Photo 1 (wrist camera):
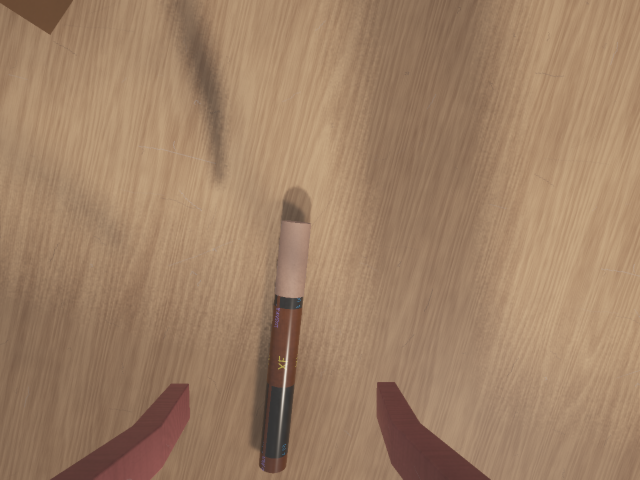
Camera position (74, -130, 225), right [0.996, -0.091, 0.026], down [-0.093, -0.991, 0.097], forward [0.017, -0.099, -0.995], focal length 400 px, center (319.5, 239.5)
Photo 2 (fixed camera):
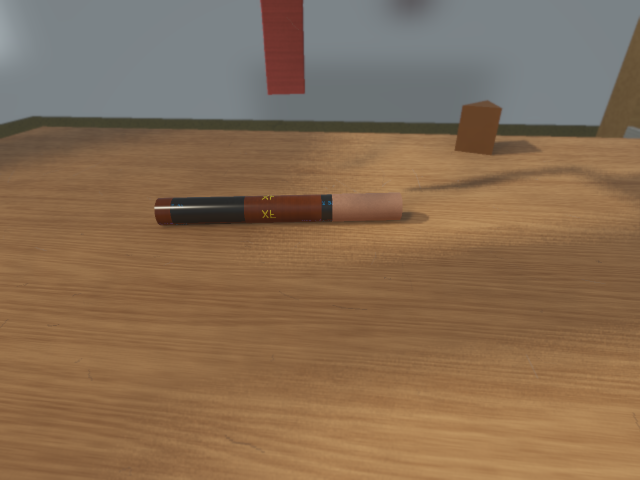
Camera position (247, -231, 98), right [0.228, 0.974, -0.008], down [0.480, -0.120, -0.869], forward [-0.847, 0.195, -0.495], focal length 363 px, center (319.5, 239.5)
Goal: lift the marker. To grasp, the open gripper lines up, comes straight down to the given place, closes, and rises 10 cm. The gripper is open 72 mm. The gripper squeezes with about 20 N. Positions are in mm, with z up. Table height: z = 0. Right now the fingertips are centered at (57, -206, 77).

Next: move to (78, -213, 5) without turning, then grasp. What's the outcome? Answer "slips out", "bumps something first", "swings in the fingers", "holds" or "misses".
holds
